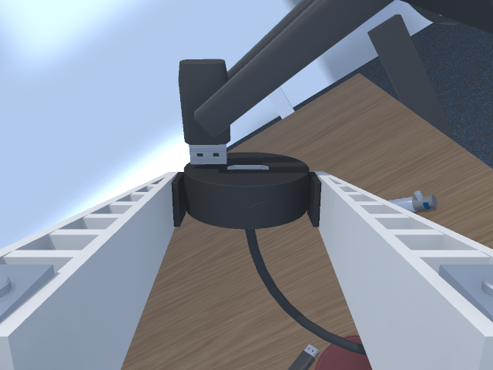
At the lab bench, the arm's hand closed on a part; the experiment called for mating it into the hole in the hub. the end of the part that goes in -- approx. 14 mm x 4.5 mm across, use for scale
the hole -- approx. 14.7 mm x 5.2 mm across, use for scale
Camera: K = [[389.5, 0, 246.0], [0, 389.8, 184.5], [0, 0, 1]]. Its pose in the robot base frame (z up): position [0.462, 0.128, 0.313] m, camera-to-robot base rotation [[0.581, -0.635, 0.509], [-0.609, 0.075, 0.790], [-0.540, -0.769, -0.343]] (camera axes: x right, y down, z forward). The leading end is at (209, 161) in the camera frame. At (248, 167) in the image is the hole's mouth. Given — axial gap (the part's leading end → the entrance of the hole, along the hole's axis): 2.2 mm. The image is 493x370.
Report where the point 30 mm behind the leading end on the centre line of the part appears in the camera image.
(204, 86)

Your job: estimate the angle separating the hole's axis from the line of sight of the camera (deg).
74.4 degrees

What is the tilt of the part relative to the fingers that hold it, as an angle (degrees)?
49.5 degrees

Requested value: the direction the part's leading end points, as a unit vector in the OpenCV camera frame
[0.01, 0.85, 0.52]

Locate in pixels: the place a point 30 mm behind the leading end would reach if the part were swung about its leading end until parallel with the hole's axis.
(206, 83)

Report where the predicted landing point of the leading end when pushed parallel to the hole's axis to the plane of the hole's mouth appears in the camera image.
(209, 167)

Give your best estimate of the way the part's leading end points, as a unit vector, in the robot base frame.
[-0.27, 0.47, -0.84]

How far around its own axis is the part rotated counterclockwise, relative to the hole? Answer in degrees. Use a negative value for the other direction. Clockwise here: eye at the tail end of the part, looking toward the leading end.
0.0

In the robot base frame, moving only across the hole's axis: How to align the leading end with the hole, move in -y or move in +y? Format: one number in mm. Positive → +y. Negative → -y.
-9.4

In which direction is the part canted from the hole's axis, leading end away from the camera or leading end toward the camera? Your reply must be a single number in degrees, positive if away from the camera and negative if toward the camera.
13.4

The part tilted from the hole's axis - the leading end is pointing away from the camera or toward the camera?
Away

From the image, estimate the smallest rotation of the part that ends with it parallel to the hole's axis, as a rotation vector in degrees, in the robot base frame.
[-7, 9, 7]

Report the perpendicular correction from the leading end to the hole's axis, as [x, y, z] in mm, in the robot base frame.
[8.8, -9.4, -8.2]

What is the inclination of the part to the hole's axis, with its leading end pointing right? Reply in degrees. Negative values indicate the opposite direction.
1.2

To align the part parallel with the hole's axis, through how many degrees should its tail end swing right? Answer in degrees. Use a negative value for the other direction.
1.2
